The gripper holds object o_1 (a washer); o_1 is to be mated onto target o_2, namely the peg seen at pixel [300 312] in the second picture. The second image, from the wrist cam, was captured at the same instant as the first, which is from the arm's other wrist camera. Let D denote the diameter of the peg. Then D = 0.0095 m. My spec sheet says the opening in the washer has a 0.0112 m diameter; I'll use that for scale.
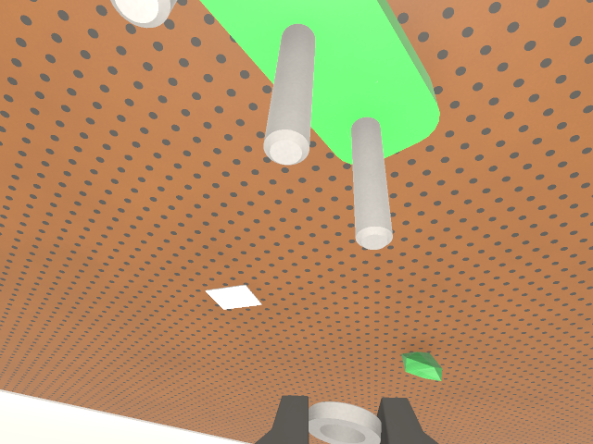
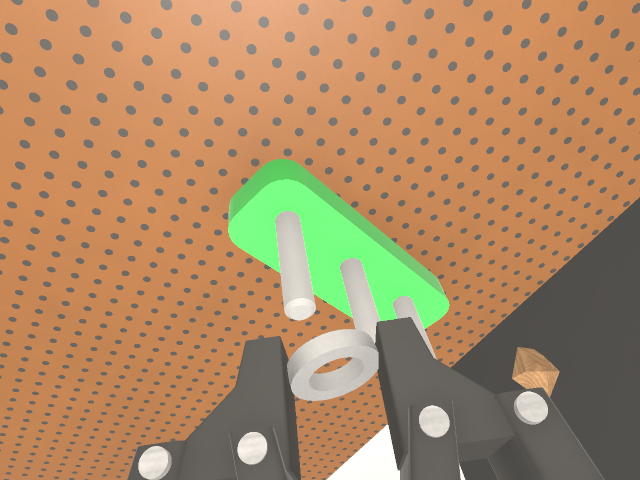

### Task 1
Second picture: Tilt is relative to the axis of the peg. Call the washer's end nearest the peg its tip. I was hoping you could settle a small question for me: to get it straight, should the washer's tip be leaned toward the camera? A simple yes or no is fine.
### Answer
No
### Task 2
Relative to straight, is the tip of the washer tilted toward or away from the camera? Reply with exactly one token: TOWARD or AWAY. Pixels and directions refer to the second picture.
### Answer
TOWARD
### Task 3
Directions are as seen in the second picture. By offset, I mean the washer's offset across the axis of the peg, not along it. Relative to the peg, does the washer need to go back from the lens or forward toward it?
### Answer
Back from the lens, 25.9 mm.
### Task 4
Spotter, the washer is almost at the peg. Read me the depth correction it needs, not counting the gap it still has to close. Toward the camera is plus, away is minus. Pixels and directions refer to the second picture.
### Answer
-25.9 mm
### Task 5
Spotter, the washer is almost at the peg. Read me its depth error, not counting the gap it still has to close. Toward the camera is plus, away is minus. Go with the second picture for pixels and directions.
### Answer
+25.9 mm
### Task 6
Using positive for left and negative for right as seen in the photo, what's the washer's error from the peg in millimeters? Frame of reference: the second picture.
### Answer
-5.3 mm
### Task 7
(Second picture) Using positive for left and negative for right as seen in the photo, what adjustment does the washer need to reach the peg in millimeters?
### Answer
+5.3 mm
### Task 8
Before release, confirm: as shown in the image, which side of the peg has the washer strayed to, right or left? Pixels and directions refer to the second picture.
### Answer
Right
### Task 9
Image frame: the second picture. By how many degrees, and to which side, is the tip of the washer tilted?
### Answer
8.8° to the left
